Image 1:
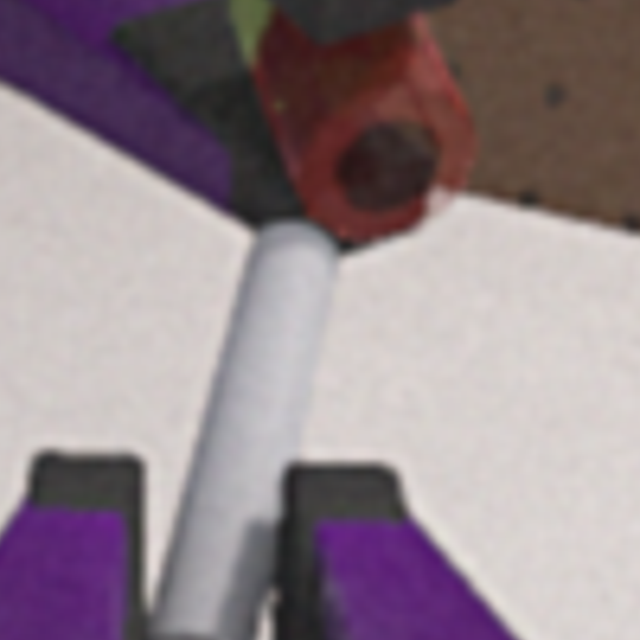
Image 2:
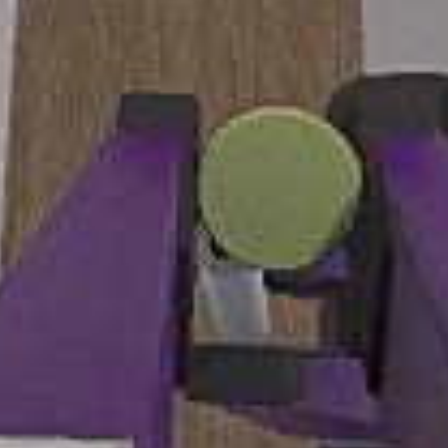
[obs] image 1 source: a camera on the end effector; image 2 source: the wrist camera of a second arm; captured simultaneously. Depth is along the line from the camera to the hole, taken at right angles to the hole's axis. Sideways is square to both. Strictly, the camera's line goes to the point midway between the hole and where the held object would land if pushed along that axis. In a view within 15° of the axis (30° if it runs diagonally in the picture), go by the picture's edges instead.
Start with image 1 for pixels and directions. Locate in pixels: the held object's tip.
(292, 264)
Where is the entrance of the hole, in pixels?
(387, 167)
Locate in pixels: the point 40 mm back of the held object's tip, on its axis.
(220, 556)
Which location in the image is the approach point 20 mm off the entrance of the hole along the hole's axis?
(448, 308)
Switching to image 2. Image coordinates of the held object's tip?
(223, 243)
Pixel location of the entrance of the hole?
(267, 170)
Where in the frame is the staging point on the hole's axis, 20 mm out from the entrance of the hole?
(262, 160)
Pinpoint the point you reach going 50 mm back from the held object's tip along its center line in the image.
(242, 319)
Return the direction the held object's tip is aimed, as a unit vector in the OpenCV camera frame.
[-0.10, -0.25, -0.96]
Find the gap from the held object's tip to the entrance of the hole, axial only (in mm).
6.3 mm
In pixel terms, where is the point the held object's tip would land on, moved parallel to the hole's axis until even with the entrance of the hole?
(224, 249)
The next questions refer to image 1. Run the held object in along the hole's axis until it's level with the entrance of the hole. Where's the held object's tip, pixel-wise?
(276, 221)
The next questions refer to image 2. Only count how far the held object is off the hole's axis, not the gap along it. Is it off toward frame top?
No
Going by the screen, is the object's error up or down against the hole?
The error is down on the screen.
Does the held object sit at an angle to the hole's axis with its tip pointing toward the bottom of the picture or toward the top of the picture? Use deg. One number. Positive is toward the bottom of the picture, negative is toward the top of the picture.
-20.6
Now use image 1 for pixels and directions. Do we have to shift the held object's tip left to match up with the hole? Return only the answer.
no
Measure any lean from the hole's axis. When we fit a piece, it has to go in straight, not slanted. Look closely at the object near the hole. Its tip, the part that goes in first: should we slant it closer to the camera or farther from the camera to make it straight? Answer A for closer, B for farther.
A
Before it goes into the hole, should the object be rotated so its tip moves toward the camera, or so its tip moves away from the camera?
It should be rotated so its tip moves toward the camera.
